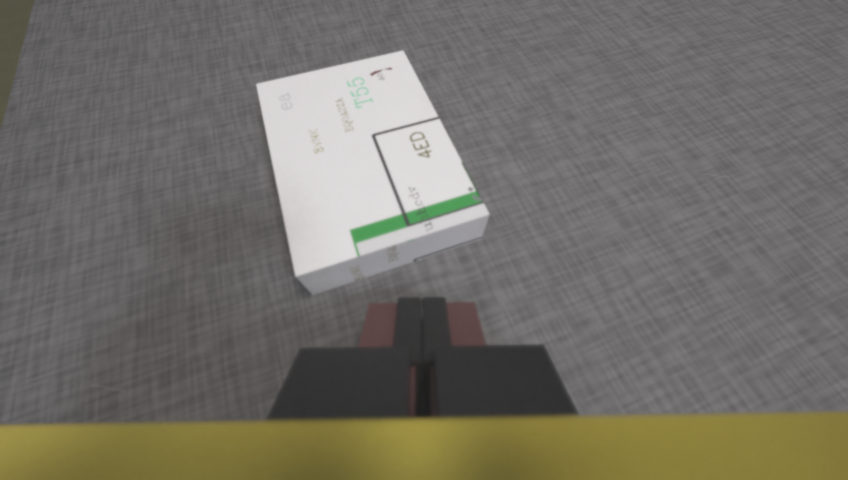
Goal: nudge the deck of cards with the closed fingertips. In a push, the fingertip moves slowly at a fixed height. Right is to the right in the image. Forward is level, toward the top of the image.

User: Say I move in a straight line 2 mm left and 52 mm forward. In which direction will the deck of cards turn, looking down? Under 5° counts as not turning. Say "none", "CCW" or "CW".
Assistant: CCW

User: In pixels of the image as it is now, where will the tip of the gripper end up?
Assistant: (417, 185)

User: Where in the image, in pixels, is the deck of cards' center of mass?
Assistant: (363, 158)

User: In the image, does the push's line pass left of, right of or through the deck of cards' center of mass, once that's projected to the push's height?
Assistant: Right of it

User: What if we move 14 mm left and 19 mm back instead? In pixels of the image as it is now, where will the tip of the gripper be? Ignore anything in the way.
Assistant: (372, 390)

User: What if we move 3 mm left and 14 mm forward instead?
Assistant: (413, 279)
